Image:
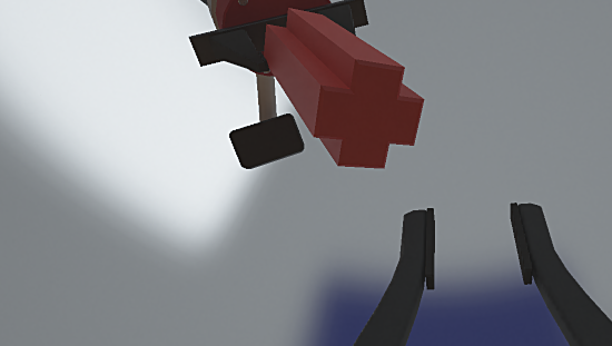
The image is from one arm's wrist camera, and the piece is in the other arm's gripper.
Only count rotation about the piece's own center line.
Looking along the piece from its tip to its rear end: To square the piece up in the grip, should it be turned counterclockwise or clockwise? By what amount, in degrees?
counterclockwise, 23 deg
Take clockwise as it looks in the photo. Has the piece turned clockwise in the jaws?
yes
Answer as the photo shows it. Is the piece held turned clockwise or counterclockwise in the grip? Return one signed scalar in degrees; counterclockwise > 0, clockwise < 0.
-23
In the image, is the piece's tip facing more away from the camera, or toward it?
toward
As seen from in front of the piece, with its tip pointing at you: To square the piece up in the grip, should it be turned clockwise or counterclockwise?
counterclockwise
